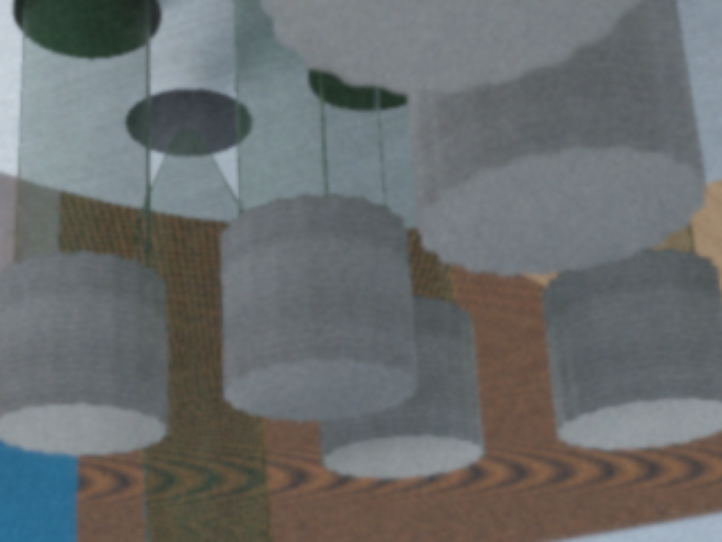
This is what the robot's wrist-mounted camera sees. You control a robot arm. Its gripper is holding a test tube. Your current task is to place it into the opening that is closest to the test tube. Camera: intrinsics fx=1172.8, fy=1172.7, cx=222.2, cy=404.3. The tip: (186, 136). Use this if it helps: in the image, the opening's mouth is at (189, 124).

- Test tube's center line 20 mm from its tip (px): (195, 299)
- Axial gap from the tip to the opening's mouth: 4 mm
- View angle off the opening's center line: 59°
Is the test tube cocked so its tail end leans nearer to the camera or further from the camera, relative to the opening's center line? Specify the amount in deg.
1° nearer
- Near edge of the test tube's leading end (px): (186, 129)
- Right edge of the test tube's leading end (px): (200, 136)
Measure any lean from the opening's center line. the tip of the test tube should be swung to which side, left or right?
right
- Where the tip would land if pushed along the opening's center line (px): (186, 108)
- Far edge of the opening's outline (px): (189, 156)
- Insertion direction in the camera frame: [-0.02, -0.95, 0.31]
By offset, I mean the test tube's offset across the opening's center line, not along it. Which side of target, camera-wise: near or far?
Near.
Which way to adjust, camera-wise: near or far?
Far.
